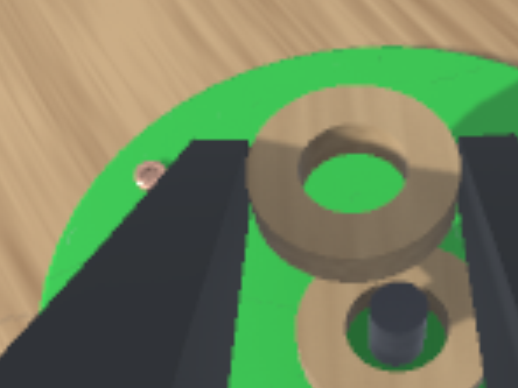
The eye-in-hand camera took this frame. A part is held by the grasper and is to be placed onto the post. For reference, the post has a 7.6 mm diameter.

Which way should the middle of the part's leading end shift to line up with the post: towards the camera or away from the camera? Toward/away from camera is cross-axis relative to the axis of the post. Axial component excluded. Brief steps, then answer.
Leading end at (354, 196), post at (398, 307)
Gap along the axis ≈ 4.1 mm
Pushed straight on, it lands at (355, 208)
Its miss has a component of 98.3 px away from the camera
Scale that way ≈ 6.63 px/mm
Offset = 98.3 / 6.63 = 14.8 mm
Answer: towards
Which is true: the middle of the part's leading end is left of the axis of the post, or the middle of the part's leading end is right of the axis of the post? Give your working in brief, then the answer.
Leading end at (354, 196), post at (398, 307)
Gap along the axis ≈ 4.1 mm
Pushed straight on, it lands at (355, 208)
Its miss has a component of 45.2 px left
Scale that way ≈ 7.75 px/mm
Offset = 45.2 / 7.75 = 5.8 mm
Answer: left
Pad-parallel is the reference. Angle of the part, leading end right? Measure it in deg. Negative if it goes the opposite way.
+1
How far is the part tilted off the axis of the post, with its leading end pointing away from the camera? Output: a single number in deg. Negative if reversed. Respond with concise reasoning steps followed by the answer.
If it were straight, the part would be seen about 26° from end-on
It's seen about 29° from end-on
Its rear end leans 29 - 26 = 3° away from the camera, so its leading end points towards the camera
Answer: -3
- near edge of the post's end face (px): (398, 333)
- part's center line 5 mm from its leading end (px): (353, 177)
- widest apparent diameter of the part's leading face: 205 px
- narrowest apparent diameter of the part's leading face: 167 px
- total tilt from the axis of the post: 4 deg
